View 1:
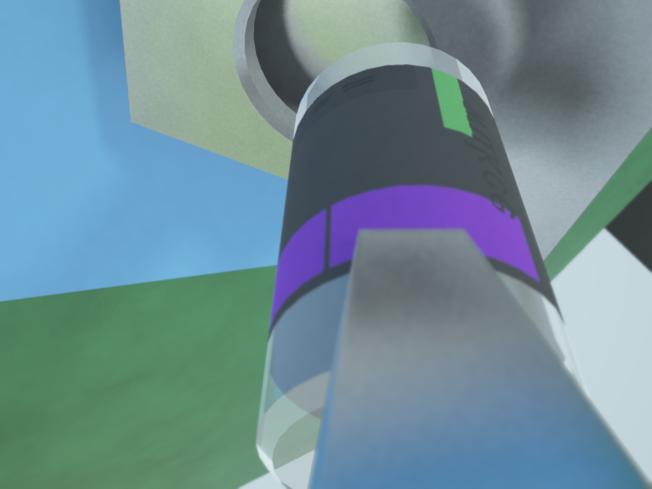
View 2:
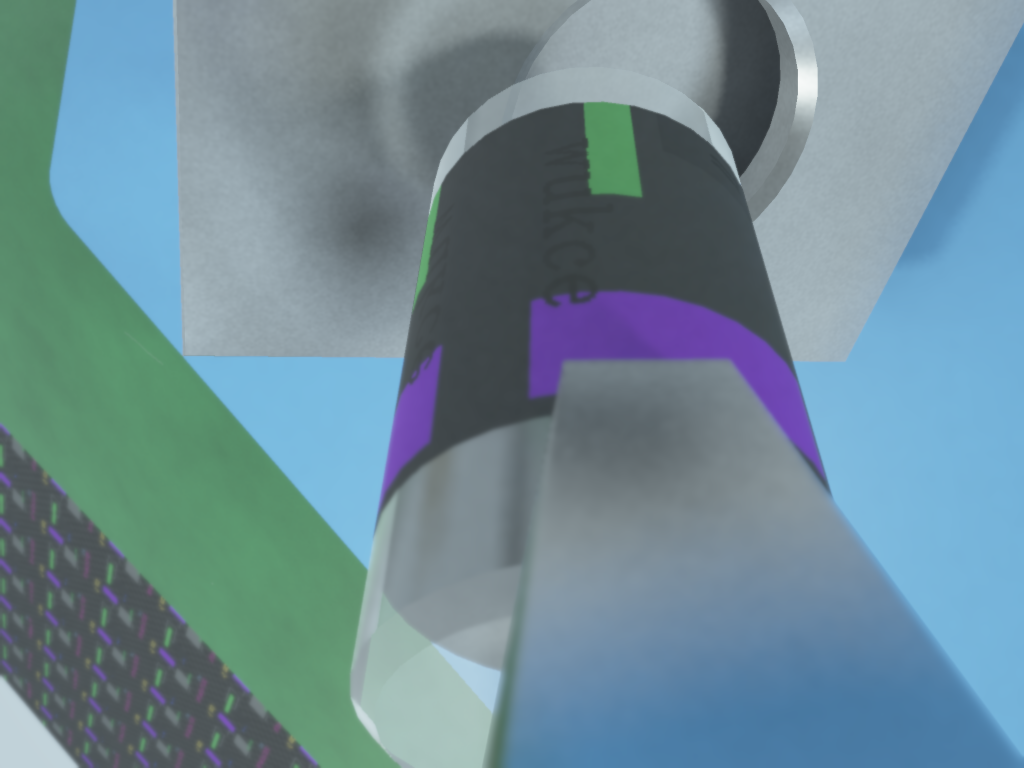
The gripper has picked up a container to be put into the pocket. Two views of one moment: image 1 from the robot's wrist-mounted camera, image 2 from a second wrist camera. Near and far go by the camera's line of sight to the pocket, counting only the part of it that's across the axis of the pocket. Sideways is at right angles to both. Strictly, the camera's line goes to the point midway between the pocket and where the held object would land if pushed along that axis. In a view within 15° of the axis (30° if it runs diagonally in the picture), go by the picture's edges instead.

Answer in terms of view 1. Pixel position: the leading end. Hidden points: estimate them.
(390, 129)
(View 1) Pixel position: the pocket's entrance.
(333, 72)
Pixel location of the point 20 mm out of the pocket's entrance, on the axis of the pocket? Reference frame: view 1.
(304, 123)
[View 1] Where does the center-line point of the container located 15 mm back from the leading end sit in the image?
(395, 176)
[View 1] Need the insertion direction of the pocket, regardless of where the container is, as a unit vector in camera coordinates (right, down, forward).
[0.30, -0.70, 0.64]
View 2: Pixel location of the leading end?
(583, 204)
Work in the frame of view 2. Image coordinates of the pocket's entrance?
(661, 135)
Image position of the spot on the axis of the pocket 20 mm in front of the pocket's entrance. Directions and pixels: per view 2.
(719, 202)
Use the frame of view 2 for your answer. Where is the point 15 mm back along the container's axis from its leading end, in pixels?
(587, 276)
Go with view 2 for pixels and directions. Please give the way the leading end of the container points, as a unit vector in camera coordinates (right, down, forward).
[0.03, -0.69, 0.72]
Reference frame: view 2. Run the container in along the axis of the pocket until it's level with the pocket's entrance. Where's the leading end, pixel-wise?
(547, 147)
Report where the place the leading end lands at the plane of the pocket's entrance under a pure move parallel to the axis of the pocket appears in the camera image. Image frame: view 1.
(408, 85)
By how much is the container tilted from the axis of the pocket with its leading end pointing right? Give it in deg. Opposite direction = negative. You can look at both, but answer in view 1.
-13.5
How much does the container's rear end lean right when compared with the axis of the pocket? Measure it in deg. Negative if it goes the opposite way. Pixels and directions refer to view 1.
13.5
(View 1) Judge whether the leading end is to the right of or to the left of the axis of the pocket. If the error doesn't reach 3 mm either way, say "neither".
Right
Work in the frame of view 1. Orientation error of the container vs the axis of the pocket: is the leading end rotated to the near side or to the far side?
Far side
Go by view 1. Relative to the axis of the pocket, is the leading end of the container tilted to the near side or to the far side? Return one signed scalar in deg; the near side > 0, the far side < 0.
-8.8
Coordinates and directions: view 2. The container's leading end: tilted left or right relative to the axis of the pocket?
Right
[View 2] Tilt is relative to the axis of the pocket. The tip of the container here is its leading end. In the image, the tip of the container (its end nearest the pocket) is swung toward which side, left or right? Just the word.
right
